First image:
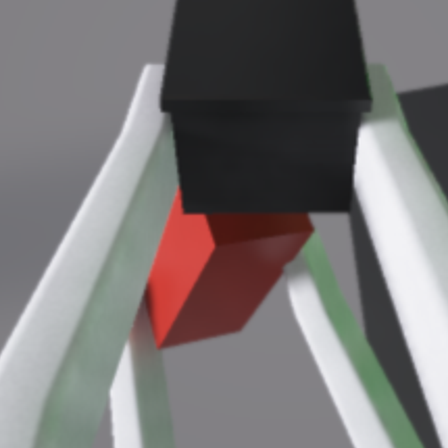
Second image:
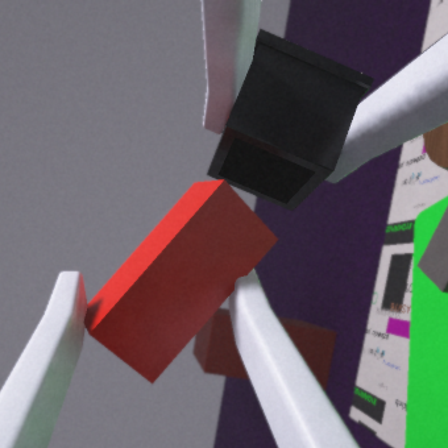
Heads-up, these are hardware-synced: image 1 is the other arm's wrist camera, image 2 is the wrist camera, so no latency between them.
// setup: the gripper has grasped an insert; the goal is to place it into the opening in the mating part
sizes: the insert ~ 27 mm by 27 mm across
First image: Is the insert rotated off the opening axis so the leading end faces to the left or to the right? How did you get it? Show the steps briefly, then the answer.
Leading end at (249, 190)
50 mm back along its center line: (198, 281)
If it were straight, that would be at (252, 306)
The difference has a component of 54.1 px to the left
At about 3.37 px/mm, that's 54.1 / 3.37 = 16.1 mm
Its rear end leans asin(16.1 / 50) = 19° that way, so its leading end points to the right
Final answer: Right

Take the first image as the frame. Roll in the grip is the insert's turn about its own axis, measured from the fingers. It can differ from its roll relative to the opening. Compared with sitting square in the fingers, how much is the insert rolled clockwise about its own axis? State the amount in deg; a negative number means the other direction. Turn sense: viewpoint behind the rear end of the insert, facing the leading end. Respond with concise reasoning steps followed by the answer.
Across its leading end, its midline runs from (198, 197) to (296, 185)
Square in the fingers, that would run from (196, 180) to (300, 201)
So it's rolled about 21° clockwise
Final answer: 21

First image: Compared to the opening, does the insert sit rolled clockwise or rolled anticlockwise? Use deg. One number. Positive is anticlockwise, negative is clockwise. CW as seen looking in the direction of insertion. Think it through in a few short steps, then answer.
Across its leading end, its midline runs from (198, 197) to (296, 185)
Matched to the opening, that would run from (196, 179) to (300, 201)
So it's rolled about 21° clockwise
Final answer: -21

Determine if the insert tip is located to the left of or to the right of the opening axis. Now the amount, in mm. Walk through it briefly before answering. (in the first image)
Leading end at (249, 190), opening at (266, 156)
Gap along the axis ≈ 14.6 mm
Pushed straight in, it lands at (248, 148)
Its miss has a component of 18.1 px to the left
Scale that way ≈ 4.28 px/mm
Offset = 18.1 / 4.28 = 4.2 mm
Final answer: 4.2 mm left

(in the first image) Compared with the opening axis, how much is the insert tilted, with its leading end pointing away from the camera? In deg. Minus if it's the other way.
-9

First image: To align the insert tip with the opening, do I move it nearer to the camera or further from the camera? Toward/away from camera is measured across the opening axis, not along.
Nearer

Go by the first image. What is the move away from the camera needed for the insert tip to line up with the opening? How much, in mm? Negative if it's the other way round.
-2.9
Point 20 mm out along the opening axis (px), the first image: (266, 213)
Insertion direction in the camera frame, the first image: [0.01, -0.74, -0.67]
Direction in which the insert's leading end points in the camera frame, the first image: [0.34, -0.60, -0.72]
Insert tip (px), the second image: (234, 209)
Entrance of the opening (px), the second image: (262, 173)
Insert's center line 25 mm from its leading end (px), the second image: (186, 264)
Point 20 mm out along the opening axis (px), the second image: (242, 225)
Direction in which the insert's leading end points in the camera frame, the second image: [0.66, -0.75, 0.02]
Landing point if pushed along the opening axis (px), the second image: (249, 172)
